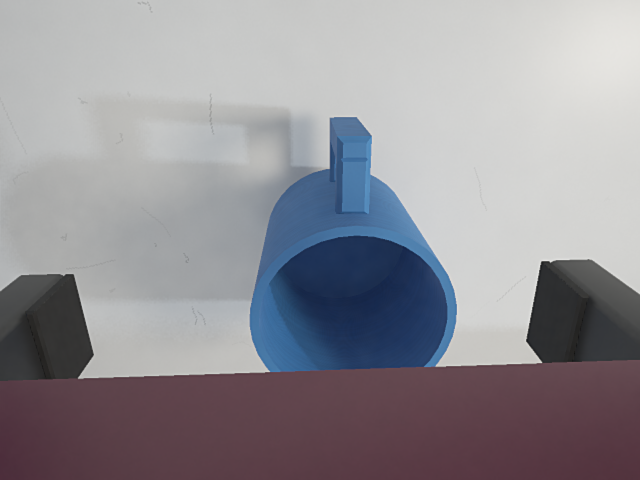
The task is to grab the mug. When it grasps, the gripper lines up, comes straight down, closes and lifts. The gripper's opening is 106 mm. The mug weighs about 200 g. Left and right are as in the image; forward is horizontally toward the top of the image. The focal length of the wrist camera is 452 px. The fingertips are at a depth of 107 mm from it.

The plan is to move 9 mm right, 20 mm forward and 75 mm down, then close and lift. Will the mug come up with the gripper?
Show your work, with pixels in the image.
Open fingertips: (190, 159) and (474, 153)
Their height above the table: 57 mm
Way in: clear.
The fingers overlap it by 14 mm from their tips.
Width at the pads: 12 mm
Once gripped, the pads press on it head-on.
Weight: about 200 g
Center of mass: (343, 254), 52 mm horizontally from the middle of where it's gripped
The pads can hold that.
Answer: Yes
